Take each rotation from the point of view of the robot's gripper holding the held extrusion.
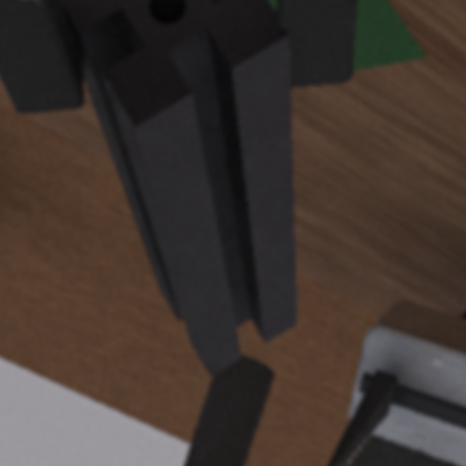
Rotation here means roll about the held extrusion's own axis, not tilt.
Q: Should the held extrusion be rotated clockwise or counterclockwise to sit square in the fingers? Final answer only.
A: Clockwise
